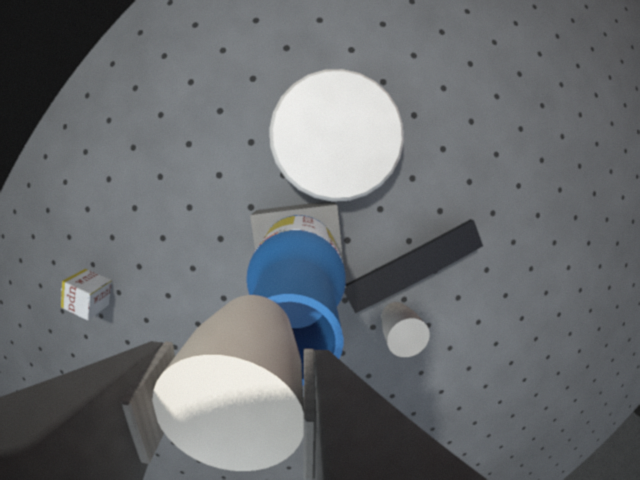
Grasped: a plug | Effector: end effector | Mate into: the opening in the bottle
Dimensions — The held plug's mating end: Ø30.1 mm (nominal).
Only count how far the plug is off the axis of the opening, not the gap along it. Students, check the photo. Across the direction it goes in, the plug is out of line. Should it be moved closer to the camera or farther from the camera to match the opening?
Farther

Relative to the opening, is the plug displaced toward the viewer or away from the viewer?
Toward the viewer

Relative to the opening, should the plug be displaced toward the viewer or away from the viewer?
Away from the viewer

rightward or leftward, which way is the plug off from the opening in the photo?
leftward

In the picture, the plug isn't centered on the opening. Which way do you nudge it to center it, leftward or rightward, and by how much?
Rightward, 12.3 mm

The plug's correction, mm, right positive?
12.3 mm
